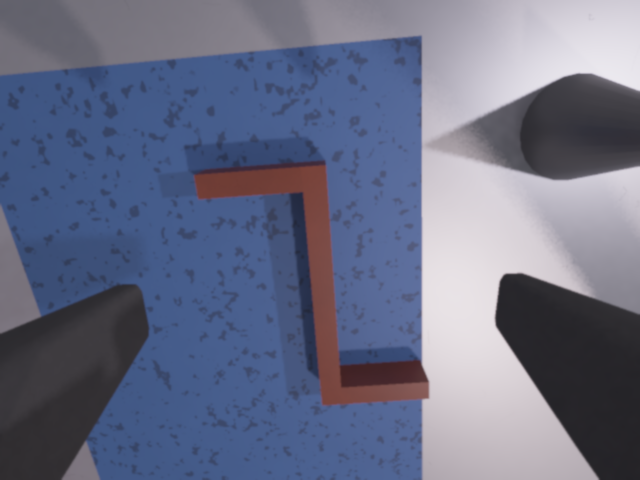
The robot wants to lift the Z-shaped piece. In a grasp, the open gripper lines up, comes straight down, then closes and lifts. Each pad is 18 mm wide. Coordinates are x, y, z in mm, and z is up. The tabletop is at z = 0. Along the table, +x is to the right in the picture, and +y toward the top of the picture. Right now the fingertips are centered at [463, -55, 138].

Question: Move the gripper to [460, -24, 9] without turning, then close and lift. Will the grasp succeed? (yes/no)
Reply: no
